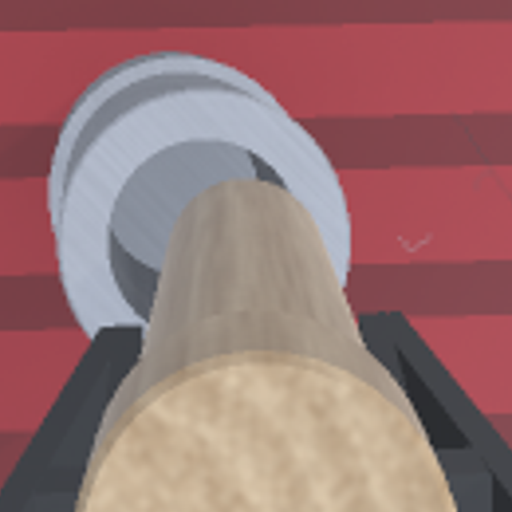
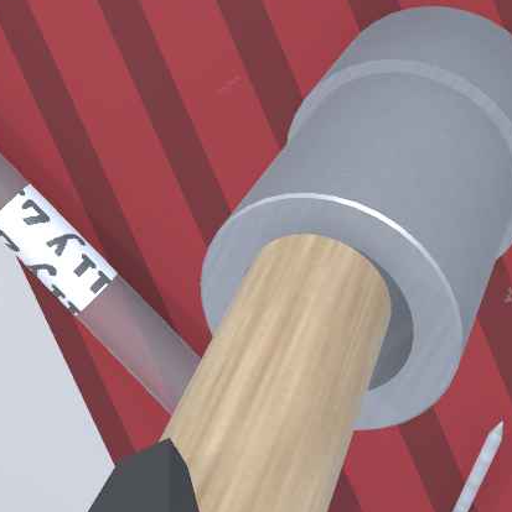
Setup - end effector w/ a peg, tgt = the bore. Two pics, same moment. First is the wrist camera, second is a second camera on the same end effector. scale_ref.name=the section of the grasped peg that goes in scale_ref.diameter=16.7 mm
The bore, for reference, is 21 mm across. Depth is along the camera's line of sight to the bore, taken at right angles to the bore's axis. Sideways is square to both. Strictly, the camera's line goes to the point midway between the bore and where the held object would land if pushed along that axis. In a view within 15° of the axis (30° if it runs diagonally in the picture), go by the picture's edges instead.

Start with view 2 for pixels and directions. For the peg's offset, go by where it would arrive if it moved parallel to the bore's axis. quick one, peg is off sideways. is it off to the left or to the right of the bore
to the left

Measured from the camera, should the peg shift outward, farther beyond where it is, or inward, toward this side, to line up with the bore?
Outward

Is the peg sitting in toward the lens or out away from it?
in

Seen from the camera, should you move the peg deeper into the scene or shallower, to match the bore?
Deeper

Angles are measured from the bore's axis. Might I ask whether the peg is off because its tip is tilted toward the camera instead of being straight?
Yes

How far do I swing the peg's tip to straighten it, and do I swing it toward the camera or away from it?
3.6°, away from the camera

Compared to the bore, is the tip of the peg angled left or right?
Left.

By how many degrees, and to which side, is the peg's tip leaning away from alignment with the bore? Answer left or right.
4.5 degrees, left
